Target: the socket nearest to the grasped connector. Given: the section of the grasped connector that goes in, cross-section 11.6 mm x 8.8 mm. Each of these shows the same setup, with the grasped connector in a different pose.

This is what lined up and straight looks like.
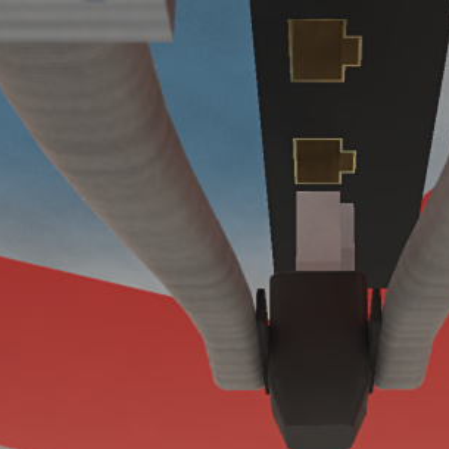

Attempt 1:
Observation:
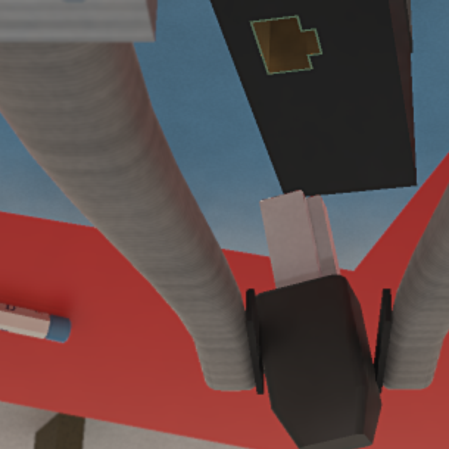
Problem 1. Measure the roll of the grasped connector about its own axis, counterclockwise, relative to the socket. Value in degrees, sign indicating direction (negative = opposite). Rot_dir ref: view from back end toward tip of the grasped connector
2
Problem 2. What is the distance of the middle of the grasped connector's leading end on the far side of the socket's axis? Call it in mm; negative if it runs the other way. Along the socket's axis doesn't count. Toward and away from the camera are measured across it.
4.5
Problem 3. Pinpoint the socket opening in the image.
(282, 45)

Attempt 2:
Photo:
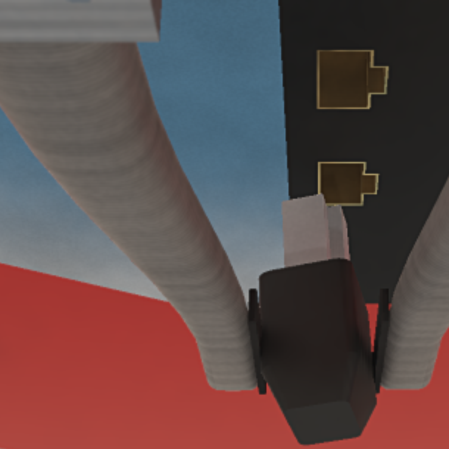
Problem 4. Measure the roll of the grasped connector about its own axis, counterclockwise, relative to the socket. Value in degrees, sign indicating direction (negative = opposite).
12
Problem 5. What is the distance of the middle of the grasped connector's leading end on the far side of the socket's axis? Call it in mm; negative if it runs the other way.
-0.2
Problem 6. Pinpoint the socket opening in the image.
(341, 184)

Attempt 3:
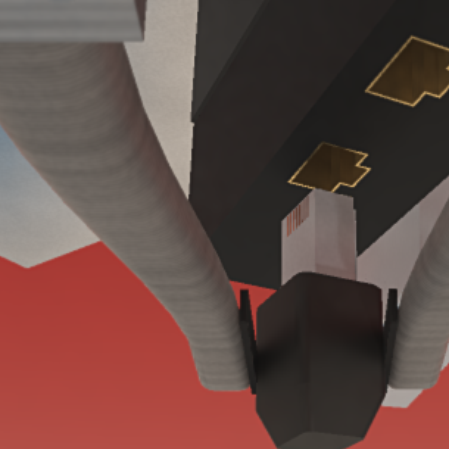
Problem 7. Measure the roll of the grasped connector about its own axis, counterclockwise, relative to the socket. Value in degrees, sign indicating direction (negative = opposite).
-2
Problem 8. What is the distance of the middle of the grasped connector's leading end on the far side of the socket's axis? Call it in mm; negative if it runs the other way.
3.6
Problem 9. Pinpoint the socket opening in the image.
(327, 168)

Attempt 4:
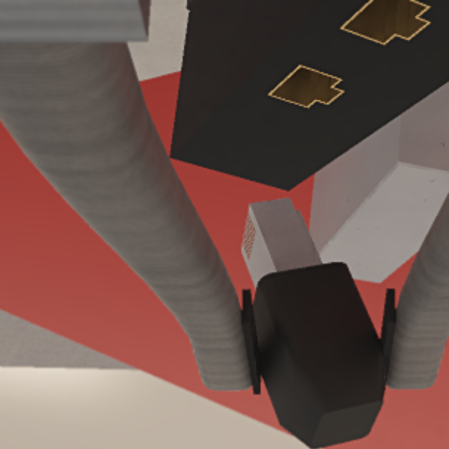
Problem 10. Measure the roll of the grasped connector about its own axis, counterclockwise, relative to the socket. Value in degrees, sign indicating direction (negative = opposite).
14
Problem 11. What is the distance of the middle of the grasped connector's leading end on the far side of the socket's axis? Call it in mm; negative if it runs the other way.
-1.7
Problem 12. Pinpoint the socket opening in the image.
(304, 87)

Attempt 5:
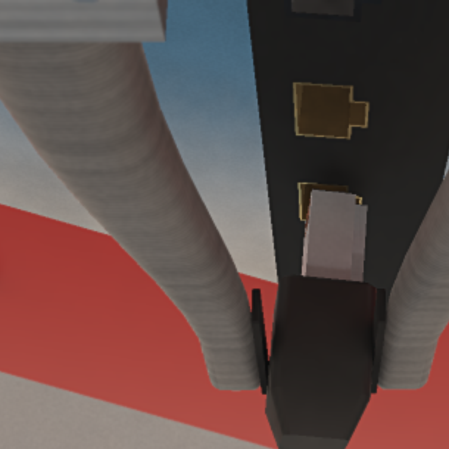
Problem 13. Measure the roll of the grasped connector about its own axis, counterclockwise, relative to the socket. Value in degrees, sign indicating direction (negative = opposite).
-6
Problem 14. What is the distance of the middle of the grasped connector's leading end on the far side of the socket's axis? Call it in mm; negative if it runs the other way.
-2.8
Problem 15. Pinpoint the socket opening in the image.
(323, 203)

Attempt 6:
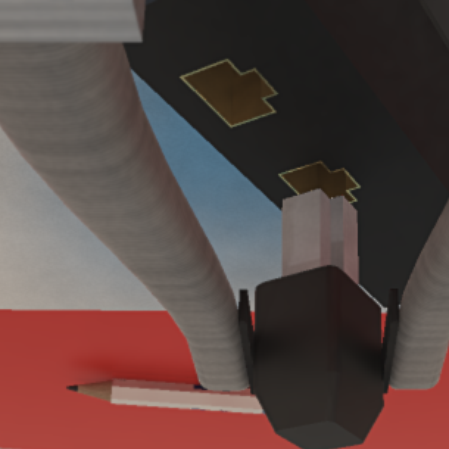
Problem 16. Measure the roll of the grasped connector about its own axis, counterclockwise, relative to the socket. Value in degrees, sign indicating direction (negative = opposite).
0
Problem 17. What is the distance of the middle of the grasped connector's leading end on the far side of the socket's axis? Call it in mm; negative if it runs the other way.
0.0
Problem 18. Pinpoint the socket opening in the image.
(318, 187)
